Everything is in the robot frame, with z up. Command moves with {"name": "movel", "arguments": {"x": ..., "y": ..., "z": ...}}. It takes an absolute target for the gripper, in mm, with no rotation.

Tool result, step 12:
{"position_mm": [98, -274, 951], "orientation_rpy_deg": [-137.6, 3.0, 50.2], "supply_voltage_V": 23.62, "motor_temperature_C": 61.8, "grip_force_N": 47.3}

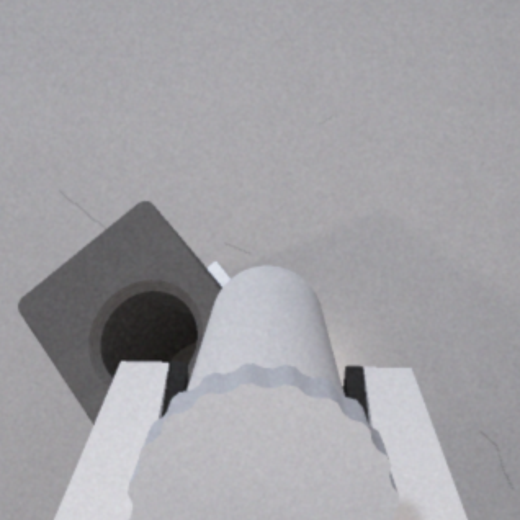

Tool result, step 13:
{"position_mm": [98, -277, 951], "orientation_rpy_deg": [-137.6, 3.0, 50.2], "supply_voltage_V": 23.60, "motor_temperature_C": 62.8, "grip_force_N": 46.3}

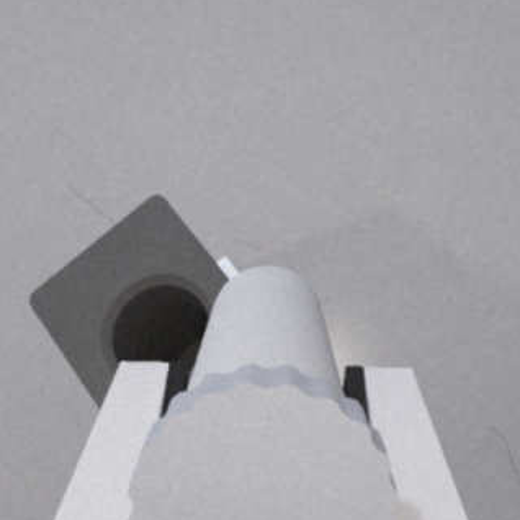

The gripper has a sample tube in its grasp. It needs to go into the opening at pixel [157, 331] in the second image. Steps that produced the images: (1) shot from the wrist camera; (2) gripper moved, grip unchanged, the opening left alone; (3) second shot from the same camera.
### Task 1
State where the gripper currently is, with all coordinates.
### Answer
[98, -277, 951]

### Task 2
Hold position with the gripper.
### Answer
{"name": "movel", "arguments": {"x": 98, "y": -277, "z": 951}}

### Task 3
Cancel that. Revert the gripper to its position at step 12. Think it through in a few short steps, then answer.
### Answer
Now at [98, -277, 951]
Move by [0, 3, 0]
x: 98 + 0 = 98
y: -277 + 3 = -274
z: 951 + 0 = 951
=> {"name": "movel", "arguments": {"x": 98, "y": -274, "z": 951}}
